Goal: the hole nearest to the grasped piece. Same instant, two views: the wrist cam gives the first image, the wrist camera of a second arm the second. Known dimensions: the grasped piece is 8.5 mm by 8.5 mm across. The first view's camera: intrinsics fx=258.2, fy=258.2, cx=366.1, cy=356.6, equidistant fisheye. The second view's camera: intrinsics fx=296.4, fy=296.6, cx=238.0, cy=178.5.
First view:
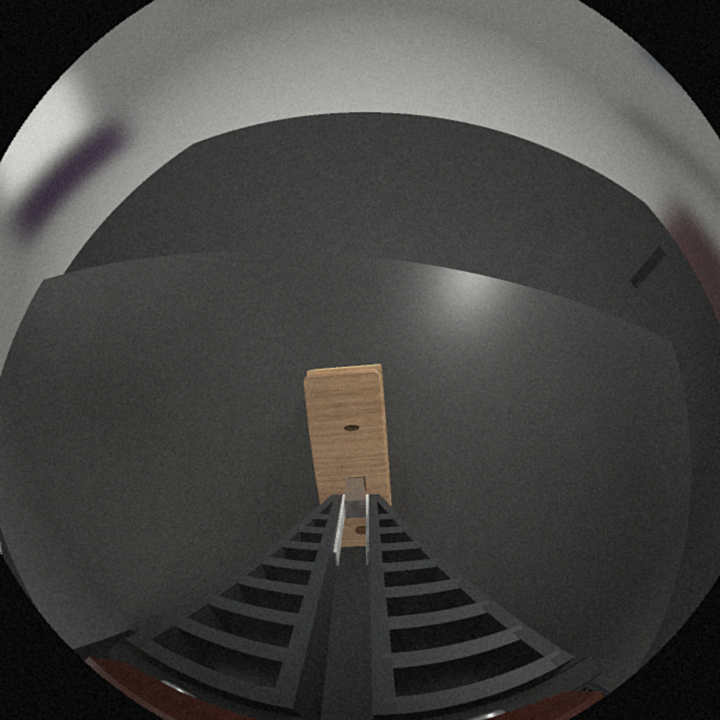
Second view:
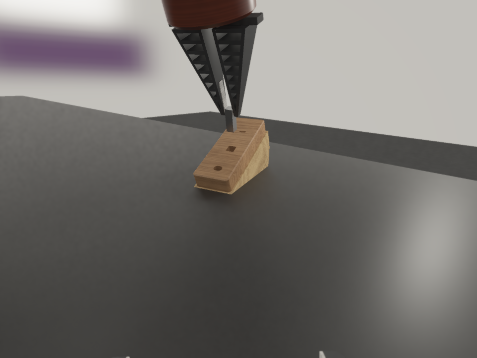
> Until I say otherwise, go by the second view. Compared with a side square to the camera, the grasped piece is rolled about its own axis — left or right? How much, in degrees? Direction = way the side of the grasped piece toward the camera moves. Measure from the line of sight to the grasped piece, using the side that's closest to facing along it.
Can't tell exactly from this view: somewhere between 38° left and 16° right. I'd look again from closer, or from another side.

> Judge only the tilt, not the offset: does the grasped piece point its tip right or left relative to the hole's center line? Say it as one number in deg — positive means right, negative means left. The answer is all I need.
-6

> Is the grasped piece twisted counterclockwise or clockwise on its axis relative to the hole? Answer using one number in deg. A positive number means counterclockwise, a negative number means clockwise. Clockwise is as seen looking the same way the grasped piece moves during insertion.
-3

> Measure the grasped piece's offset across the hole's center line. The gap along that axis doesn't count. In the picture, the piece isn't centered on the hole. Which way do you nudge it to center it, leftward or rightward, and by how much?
Leftward, 4.9 mm

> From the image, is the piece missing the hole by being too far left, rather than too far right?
No

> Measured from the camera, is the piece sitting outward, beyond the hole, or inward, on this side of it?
Outward
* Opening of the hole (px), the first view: [357, 484]
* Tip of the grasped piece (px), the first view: [355, 485]
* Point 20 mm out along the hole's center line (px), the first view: [356, 502]
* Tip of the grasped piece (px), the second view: [231, 130]
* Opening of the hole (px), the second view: [231, 148]
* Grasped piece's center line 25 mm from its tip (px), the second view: [230, 109]
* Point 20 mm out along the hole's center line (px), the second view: [228, 133]
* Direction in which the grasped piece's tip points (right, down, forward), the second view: [0.06, 0.79, 0.62]
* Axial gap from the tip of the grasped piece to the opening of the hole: 18.8 mm
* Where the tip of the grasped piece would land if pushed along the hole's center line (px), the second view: [234, 144]
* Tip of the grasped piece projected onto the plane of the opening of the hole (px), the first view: [356, 470]
